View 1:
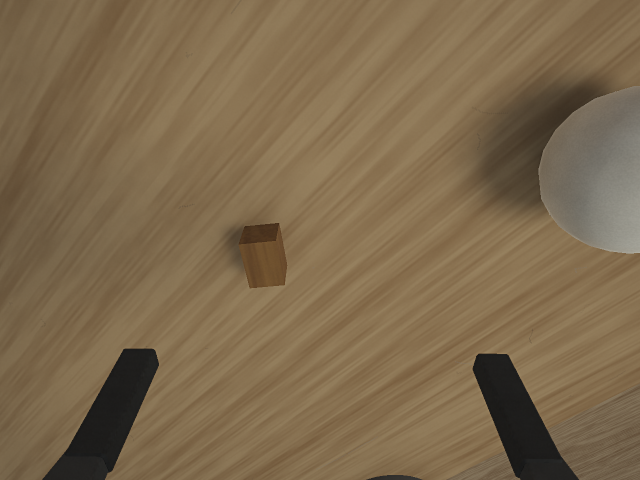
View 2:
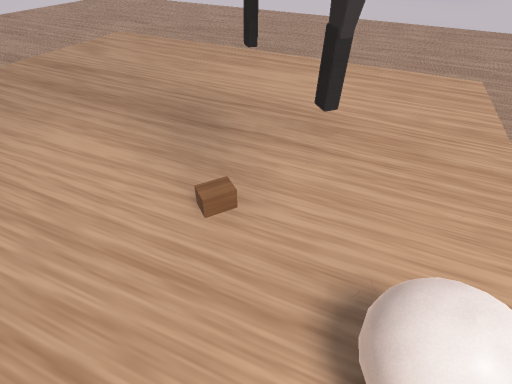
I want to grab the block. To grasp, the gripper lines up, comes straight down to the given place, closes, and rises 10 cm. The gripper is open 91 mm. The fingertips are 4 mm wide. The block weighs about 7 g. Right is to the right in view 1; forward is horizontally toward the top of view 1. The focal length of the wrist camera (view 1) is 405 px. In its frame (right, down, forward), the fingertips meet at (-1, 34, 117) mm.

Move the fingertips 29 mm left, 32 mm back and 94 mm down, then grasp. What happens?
The fingers miss it, and close on air.

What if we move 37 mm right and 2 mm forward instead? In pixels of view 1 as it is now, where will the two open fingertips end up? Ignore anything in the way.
(286, 353) and (603, 357)

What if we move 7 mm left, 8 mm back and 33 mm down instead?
(175, 303) and (422, 306)

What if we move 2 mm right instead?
(165, 356) and (481, 361)
